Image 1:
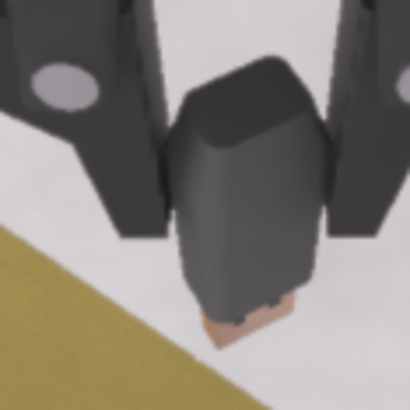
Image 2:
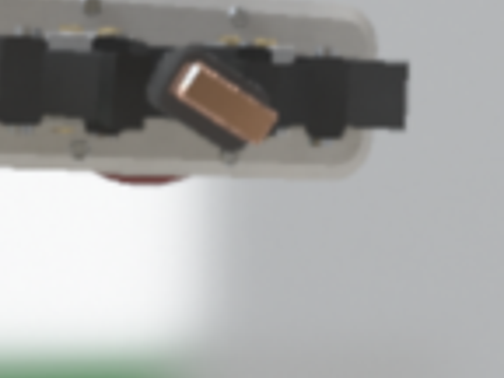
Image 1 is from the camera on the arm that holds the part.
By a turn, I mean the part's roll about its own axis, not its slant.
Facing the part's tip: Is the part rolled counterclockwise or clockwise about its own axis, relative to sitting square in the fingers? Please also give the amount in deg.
clockwise, 29°
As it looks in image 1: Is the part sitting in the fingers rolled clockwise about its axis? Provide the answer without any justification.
no
